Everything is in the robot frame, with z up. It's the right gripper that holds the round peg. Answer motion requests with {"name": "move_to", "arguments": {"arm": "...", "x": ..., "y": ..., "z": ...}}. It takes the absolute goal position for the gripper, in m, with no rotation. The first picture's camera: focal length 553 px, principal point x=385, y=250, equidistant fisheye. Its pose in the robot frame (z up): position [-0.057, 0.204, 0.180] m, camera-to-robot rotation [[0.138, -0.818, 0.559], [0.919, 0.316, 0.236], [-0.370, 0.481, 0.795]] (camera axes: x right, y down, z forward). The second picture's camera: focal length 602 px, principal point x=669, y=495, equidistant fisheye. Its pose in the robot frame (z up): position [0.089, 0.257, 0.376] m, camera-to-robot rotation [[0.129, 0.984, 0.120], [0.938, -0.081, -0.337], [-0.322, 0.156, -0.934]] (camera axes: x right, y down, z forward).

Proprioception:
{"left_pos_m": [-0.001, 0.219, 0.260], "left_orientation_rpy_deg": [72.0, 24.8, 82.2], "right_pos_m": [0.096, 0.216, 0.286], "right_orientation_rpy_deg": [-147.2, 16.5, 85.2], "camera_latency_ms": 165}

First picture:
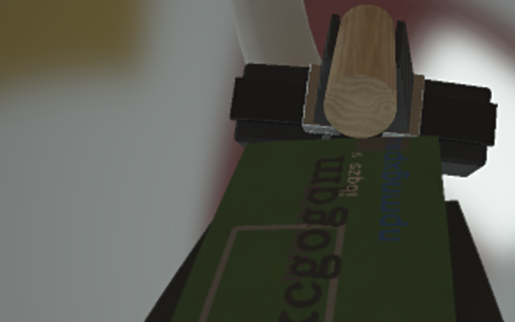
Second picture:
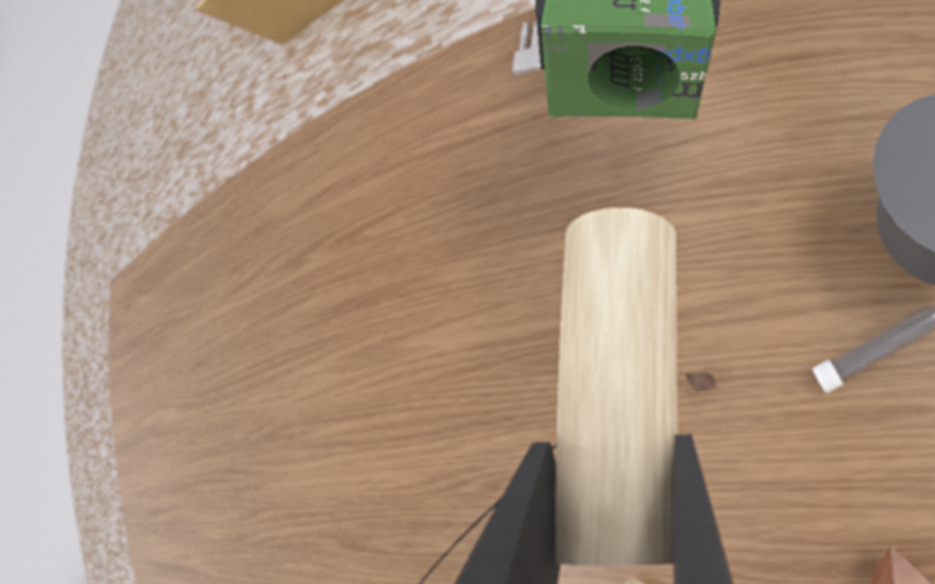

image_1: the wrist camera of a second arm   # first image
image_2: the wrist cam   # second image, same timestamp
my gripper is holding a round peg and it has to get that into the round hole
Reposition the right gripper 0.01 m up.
{"name": "move_to", "arguments": {"arm": "right", "x": 0.096, "y": 0.216, "z": 0.296}}

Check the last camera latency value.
165 ms

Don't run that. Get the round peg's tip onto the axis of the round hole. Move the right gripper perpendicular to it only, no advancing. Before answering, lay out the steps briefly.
Now at [0.096, 0.216, 0.286]
Move by [0.001, 0.001, -0.003]
x: 0.096 + 0.001 = 0.097
y: 0.216 + 0.001 = 0.217
z: 0.286 - 0.003 = 0.283
So: {"name": "move_to", "arguments": {"arm": "right", "x": 0.097, "y": 0.217, "z": 0.283}}
